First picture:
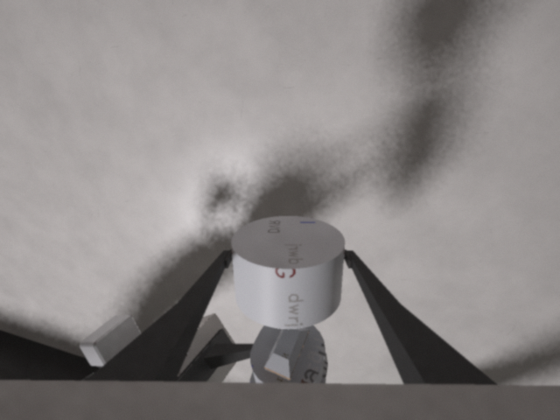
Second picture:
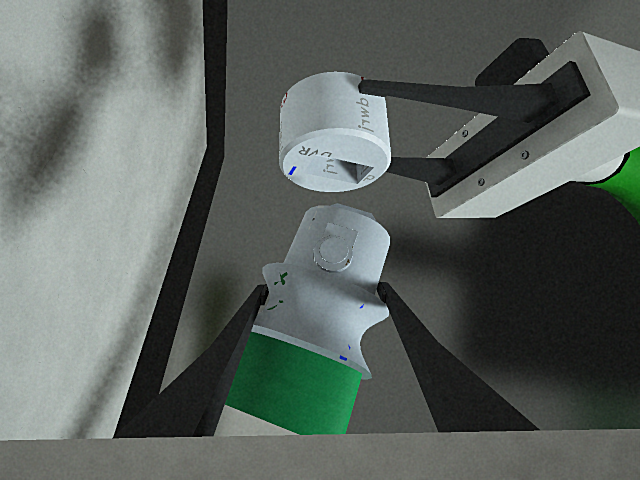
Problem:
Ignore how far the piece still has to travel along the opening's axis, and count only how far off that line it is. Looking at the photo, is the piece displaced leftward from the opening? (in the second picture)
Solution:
No
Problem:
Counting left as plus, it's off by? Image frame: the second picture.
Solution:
-6.3 mm
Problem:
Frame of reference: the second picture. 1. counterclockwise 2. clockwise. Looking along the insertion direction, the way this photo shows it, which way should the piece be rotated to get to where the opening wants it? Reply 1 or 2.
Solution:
2
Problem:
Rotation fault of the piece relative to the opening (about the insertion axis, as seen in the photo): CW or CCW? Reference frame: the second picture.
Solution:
CCW
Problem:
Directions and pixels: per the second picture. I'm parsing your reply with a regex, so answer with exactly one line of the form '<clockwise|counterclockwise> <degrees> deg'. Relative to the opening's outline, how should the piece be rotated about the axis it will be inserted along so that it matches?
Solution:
clockwise 23.6 deg
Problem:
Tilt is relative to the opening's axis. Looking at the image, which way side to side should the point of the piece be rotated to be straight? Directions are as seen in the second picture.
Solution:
Left
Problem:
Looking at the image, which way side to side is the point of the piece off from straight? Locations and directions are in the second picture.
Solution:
Right
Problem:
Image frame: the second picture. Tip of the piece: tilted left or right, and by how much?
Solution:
Right by 19.8°
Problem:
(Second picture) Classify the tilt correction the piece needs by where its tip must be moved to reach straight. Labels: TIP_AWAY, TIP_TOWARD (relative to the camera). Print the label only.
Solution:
TIP_TOWARD
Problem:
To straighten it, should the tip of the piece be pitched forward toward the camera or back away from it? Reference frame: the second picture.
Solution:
The tip should be pitched forward toward the camera.
